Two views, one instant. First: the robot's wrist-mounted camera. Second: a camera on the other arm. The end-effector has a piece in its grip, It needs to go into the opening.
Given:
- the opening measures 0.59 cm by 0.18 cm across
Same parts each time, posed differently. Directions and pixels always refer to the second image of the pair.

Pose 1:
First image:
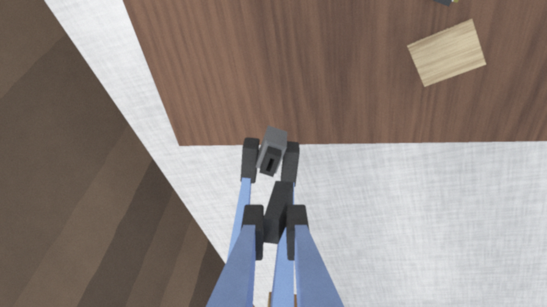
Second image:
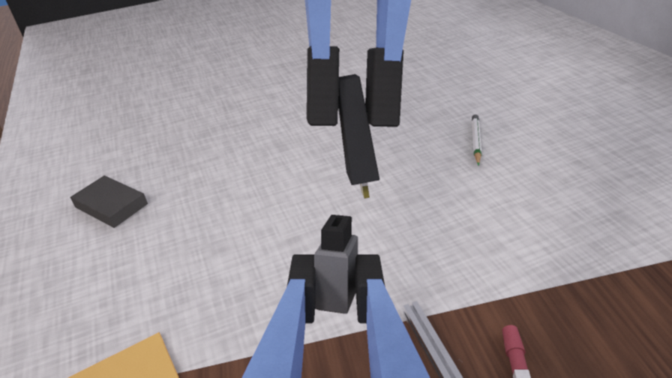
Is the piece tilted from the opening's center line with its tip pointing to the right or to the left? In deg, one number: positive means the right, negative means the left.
+9

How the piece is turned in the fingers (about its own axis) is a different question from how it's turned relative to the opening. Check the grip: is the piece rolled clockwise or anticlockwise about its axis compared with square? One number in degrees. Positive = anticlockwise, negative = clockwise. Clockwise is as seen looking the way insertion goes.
0

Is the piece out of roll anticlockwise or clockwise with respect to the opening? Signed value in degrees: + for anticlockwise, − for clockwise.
+19

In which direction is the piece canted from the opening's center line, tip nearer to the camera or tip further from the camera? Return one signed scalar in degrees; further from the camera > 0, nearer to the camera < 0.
-2

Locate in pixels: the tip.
(365, 195)

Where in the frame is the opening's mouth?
(336, 221)

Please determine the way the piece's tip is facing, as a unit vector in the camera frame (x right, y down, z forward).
[0.17, 0.94, 0.30]

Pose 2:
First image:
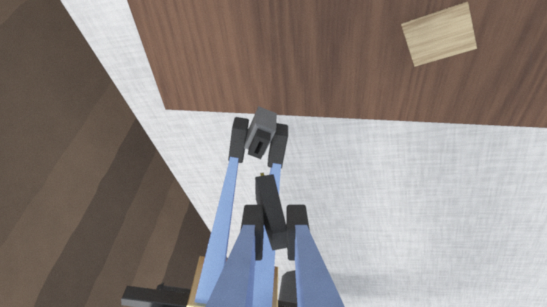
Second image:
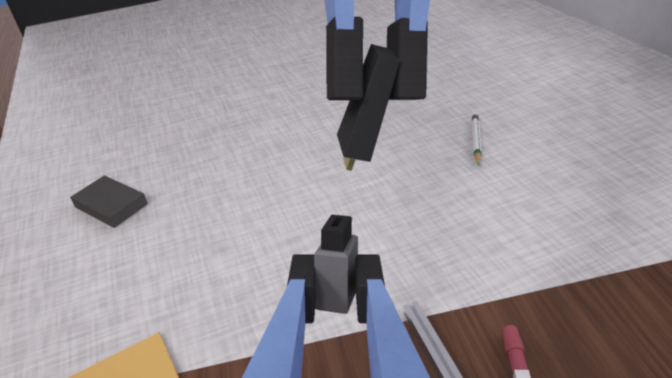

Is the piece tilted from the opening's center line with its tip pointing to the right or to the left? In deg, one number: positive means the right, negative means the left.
-16

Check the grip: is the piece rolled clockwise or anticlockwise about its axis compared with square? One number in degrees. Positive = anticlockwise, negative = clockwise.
-1

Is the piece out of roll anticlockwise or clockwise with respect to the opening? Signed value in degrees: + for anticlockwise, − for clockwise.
+23

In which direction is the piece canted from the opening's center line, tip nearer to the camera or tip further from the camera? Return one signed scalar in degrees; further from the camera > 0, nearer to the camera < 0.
+9

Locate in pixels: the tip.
(347, 165)

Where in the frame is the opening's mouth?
(336, 221)

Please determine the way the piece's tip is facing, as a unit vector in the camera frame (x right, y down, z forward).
[-0.28, 0.83, 0.48]

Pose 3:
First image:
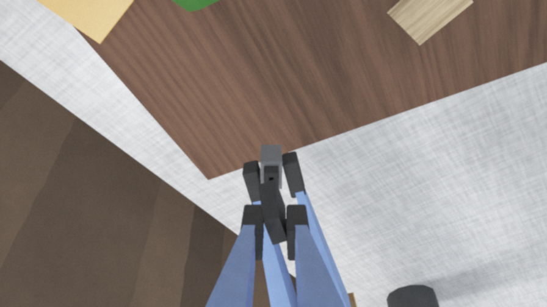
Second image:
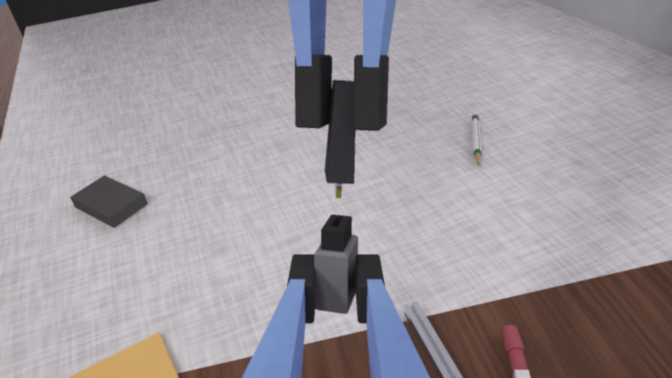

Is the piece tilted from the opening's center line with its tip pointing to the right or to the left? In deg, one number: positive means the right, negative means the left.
-3

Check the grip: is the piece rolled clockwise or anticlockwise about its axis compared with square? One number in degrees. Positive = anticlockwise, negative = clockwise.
+18

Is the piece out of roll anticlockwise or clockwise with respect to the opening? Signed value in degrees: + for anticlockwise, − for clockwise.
+18

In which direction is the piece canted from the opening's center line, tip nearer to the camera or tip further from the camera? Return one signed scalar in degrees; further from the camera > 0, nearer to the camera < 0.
-3

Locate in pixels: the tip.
(337, 195)

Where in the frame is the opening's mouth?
(336, 221)

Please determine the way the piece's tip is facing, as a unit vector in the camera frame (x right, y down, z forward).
[-0.05, 0.95, 0.29]

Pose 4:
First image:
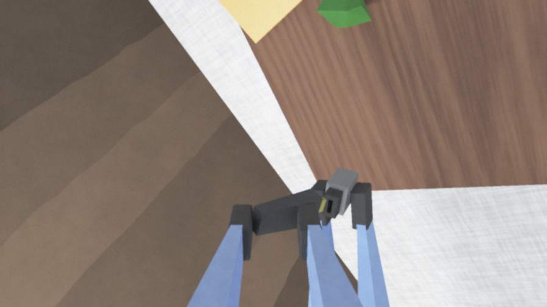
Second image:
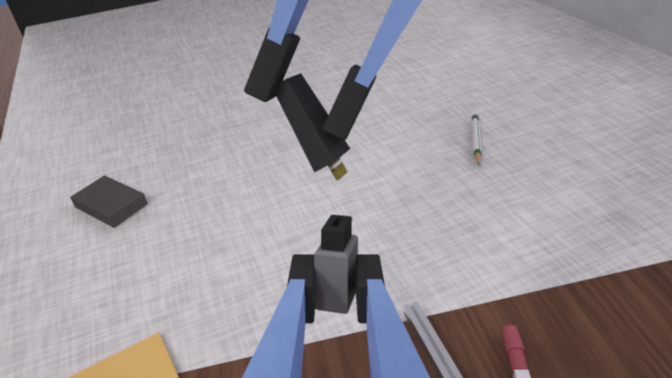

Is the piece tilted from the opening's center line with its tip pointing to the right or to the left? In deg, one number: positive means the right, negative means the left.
+30

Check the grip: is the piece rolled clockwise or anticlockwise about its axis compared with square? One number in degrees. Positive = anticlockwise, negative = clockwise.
-21

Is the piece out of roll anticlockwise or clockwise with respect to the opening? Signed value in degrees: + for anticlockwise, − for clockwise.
-8

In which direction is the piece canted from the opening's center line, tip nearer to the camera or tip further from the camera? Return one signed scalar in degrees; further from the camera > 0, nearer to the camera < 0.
-11

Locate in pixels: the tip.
(342, 176)

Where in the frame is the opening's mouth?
(336, 221)

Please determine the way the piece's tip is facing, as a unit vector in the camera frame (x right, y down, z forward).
[0.50, 0.86, 0.14]

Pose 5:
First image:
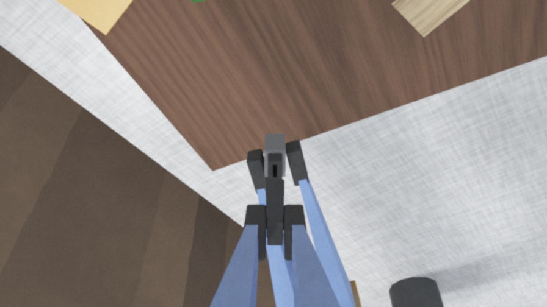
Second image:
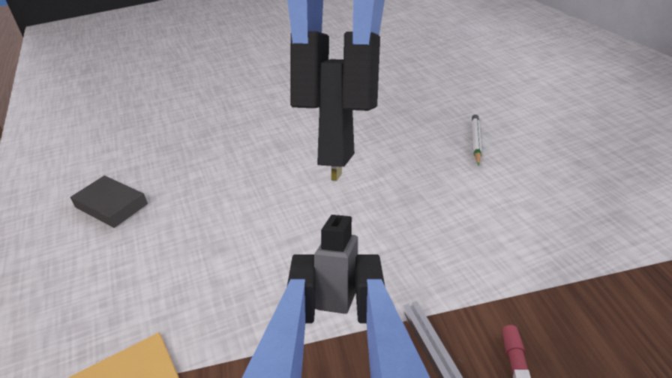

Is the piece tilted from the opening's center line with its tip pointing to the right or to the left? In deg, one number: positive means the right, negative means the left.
0

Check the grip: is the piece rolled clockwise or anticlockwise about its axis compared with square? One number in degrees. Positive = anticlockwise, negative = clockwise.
0

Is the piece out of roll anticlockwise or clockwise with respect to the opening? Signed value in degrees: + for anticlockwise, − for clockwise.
0

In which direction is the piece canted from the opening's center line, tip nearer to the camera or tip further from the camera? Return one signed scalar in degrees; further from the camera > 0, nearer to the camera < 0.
0

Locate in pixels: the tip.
(336, 177)

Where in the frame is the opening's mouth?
(336, 221)

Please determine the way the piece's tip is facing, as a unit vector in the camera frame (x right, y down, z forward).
[0.00, 0.94, 0.34]

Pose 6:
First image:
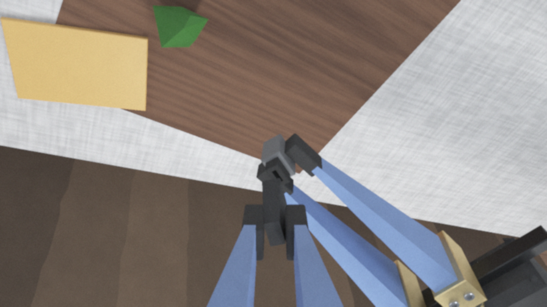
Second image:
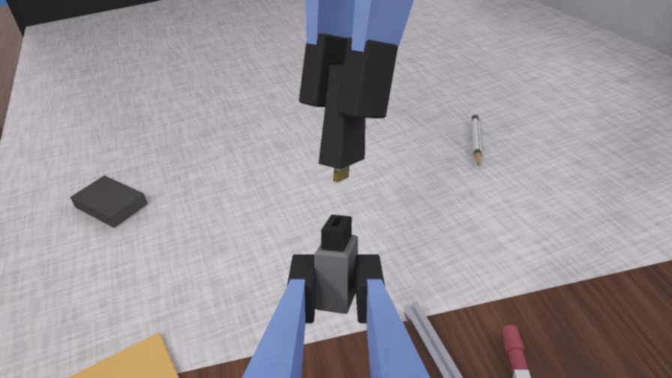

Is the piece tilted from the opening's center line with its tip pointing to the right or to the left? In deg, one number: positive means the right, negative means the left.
-4

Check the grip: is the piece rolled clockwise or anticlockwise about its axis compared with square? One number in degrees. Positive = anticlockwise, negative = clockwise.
+13

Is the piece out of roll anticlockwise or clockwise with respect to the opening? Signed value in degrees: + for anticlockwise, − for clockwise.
-19

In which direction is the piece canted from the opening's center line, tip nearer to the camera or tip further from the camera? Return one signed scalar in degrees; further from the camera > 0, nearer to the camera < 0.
0

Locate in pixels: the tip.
(341, 179)

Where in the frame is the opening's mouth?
(336, 221)

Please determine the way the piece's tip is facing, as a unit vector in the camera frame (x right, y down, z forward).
[-0.06, 0.94, 0.35]
